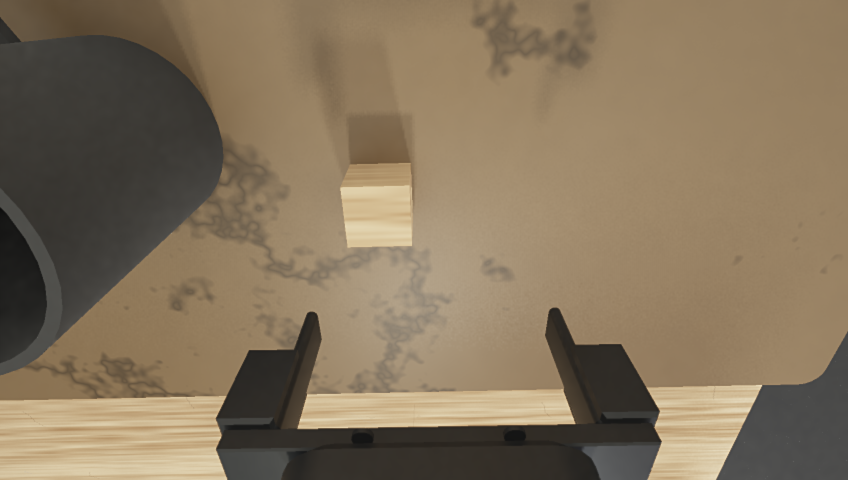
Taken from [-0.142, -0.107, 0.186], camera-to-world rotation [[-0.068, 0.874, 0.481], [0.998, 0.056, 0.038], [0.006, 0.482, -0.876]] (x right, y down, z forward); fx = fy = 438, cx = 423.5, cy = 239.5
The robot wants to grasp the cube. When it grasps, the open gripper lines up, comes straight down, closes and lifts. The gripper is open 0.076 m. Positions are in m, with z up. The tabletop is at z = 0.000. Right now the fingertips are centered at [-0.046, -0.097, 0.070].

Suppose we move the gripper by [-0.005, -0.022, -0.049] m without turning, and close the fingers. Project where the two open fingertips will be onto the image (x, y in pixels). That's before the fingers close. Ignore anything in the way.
[291, 238] and [468, 235]

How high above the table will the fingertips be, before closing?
0.021 m

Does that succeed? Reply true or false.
true
